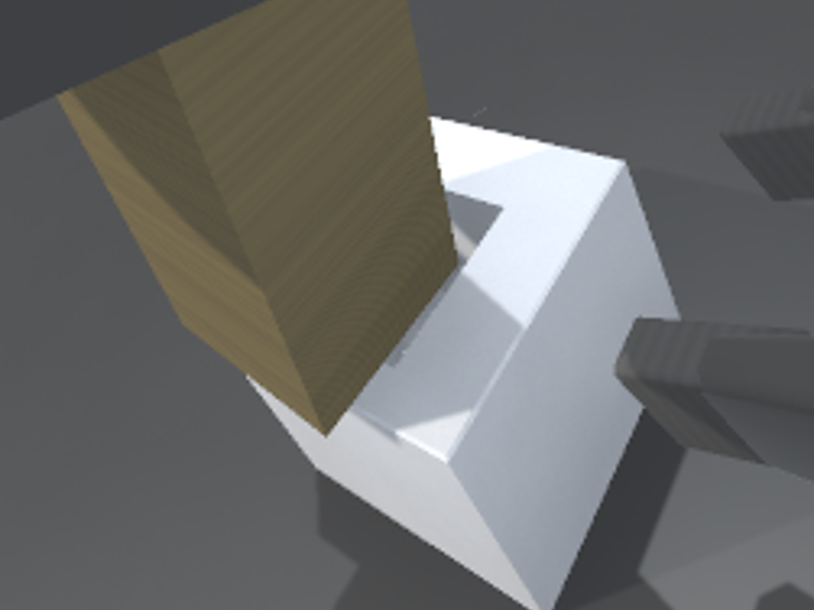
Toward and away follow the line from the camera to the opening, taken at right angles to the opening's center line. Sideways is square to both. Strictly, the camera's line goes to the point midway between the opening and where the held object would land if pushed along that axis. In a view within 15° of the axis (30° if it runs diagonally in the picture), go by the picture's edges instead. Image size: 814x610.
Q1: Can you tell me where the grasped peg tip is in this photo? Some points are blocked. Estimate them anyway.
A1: (323, 296)
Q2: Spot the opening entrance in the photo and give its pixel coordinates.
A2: (384, 255)
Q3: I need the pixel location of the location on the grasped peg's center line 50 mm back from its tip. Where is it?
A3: (234, 51)
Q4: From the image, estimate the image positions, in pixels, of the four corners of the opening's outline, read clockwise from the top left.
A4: (376, 169), (504, 207), (394, 368), (264, 303)
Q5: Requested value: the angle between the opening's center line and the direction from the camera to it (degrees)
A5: 47 deg
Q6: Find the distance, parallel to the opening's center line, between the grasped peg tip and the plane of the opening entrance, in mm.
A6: 5.4 mm
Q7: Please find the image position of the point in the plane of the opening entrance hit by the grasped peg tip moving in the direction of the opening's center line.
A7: (338, 318)
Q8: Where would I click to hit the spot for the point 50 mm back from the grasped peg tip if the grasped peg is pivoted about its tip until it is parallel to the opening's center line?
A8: (158, 39)
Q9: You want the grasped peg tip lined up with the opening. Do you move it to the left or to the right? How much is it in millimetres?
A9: Right, 10.8 mm
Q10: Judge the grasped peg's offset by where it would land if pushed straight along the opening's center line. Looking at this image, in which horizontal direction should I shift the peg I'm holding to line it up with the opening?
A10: To the right.
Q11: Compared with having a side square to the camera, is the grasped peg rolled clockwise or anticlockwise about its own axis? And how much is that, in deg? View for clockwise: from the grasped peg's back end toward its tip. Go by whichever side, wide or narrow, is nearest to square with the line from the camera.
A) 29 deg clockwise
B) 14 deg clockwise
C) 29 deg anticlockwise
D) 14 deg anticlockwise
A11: C
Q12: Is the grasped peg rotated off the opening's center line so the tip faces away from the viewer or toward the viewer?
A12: Away
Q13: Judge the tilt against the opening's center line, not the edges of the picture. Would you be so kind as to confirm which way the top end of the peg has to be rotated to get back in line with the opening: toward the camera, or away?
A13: Away
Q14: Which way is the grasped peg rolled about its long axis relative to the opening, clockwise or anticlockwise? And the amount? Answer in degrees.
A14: Clockwise, 2 deg
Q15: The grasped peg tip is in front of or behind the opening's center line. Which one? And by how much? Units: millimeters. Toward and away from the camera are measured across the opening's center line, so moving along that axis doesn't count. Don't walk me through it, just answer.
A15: In front, 5.3 mm
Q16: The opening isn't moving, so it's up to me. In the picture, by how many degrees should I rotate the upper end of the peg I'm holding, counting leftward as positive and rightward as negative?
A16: 8°
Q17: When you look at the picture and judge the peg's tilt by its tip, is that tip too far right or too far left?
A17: The tip is too far left.
